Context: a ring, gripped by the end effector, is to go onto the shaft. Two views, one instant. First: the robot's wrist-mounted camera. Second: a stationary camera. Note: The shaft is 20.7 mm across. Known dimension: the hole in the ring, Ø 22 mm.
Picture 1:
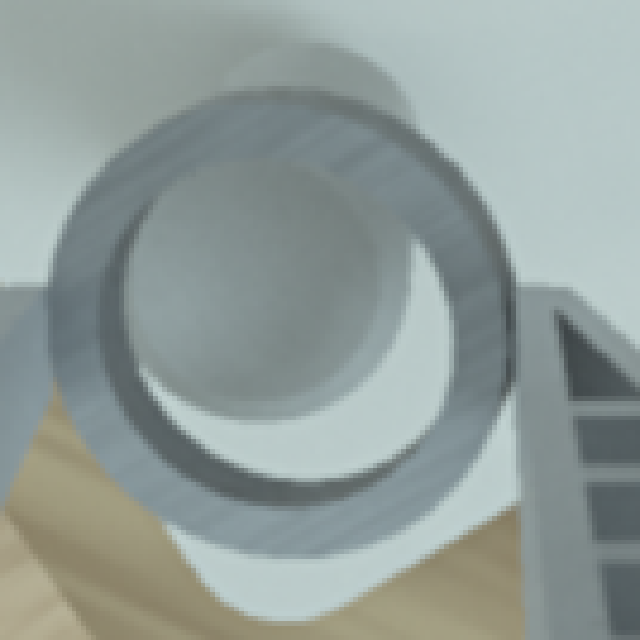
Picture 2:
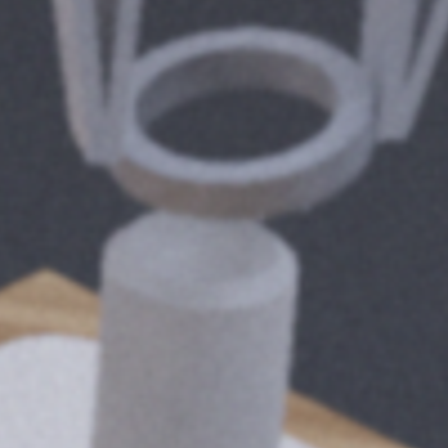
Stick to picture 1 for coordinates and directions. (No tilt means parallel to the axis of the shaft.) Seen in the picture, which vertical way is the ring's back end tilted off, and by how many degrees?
Down, 4°

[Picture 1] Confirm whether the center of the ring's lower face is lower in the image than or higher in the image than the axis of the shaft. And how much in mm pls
0 mm

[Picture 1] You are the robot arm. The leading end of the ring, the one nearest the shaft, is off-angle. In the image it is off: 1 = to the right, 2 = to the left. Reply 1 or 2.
1
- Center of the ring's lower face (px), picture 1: [293, 313]
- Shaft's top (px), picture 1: [255, 281]
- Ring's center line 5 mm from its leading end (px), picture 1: [273, 336]
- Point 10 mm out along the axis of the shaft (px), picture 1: [241, 312]
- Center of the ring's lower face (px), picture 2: [239, 144]
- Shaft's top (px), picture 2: [202, 245]
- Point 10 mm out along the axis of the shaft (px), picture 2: [209, 163]
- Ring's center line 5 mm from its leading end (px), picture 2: [236, 106]
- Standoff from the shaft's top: 12 mm
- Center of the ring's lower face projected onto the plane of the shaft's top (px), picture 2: [231, 241]
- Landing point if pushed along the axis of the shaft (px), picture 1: [306, 276]
